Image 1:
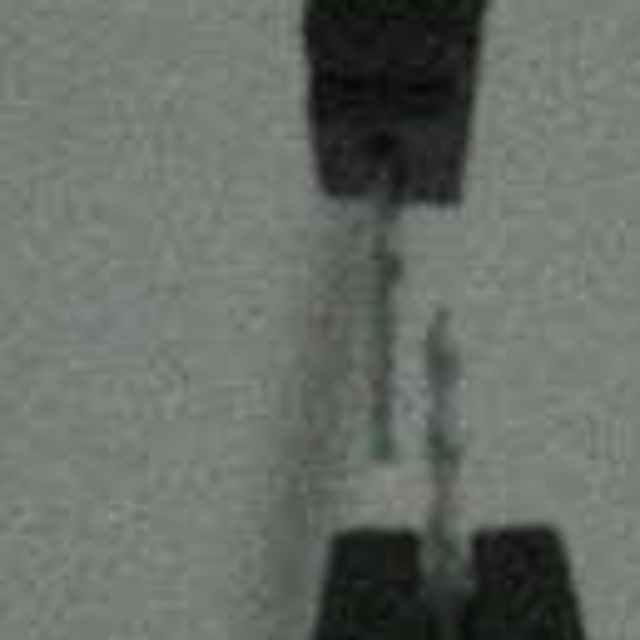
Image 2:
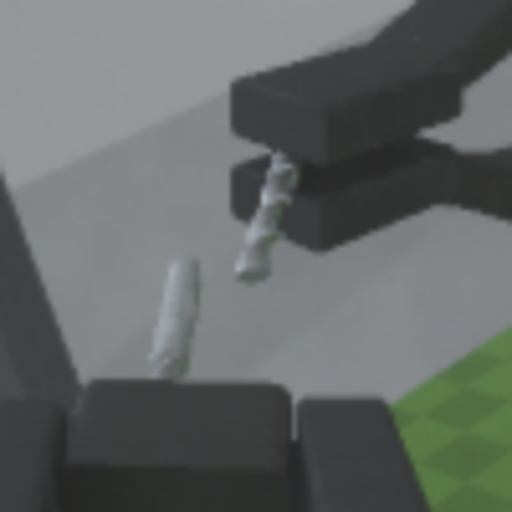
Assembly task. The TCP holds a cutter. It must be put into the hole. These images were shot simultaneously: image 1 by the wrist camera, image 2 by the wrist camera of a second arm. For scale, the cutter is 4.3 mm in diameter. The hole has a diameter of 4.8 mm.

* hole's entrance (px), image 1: (386, 144)
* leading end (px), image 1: (442, 316)
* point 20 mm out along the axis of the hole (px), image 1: (384, 279)
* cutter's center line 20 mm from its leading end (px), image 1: (445, 473)
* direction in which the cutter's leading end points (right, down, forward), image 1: [0.00, -0.80, 0.60]
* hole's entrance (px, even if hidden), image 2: (223, 455)
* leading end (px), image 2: (253, 275)
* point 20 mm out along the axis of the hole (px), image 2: (232, 353)
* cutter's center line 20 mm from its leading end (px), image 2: (274, 207)
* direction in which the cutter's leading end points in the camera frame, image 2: [-0.19, 0.38, -0.90]
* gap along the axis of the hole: 26.4 mm
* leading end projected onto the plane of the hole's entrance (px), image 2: (244, 398)
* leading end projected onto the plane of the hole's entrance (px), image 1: (438, 132)

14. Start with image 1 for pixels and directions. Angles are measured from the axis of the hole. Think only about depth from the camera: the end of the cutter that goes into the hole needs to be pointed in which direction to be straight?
Toward the camera

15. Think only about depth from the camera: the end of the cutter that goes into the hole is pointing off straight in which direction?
Away from the camera

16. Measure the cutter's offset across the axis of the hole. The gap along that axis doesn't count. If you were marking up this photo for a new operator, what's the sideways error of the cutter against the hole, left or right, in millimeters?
Right, 6.6 mm

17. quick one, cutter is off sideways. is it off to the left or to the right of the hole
to the right

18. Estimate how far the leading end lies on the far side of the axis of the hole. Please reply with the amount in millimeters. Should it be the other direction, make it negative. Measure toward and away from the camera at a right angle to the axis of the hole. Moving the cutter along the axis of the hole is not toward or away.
-2.3

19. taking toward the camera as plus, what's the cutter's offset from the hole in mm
+2.3 mm

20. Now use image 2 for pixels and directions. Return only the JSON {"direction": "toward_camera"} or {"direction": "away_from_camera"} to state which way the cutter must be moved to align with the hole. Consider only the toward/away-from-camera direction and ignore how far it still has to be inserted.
{"direction": "away_from_camera"}

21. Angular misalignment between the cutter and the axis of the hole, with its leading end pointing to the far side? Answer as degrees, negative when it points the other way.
+1
